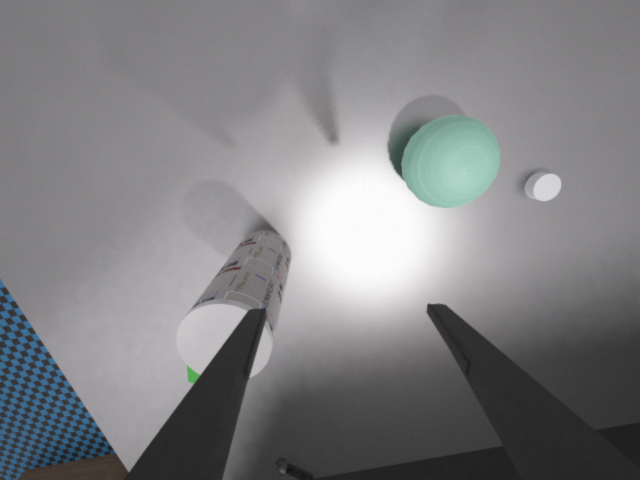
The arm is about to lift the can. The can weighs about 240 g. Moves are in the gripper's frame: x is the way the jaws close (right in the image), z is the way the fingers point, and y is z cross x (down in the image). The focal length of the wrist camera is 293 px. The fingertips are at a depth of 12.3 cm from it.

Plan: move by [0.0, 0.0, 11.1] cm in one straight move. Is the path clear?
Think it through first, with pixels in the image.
Path of the gripper's tip: [346, 309] to [333, 231]
Height above the table: 16.4 cm to 5.3 cm
Nothing is in the way.
Answer: Yes
